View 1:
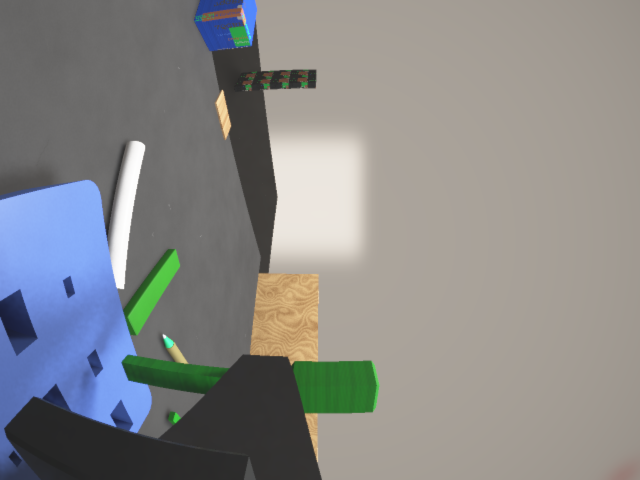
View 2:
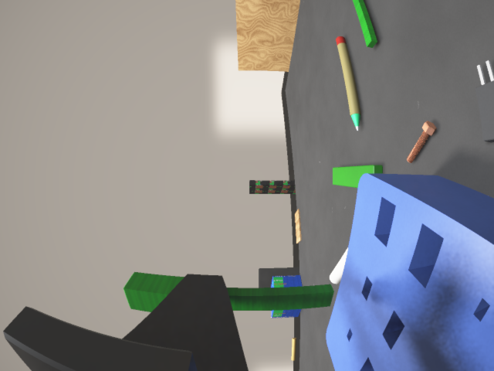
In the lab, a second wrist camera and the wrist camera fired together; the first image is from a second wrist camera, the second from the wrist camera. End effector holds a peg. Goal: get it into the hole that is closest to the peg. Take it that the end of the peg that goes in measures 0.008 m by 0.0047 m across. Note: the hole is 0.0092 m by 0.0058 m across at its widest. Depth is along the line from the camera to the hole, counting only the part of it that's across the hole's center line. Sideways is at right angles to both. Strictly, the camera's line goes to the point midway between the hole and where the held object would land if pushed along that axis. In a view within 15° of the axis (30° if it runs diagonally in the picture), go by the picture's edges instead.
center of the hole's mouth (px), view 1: [95, 363]
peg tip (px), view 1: [127, 367]
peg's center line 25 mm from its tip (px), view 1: [192, 378]
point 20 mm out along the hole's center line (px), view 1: [138, 372]
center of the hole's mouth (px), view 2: [366, 288]
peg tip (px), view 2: [330, 295]
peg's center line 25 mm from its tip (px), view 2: [267, 299]
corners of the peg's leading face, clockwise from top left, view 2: [330, 284], [334, 291], [330, 306], [327, 298]
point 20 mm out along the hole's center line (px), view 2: [321, 294]
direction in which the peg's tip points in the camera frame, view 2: [1.00, 0.00, 0.00]
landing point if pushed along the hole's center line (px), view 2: [365, 290]
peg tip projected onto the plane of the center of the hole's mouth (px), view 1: [94, 359]
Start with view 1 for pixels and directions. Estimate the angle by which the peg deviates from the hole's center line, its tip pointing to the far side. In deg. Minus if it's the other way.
0
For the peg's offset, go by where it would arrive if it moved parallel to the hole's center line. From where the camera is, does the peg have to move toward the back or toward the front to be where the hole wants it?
back
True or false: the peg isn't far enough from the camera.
True
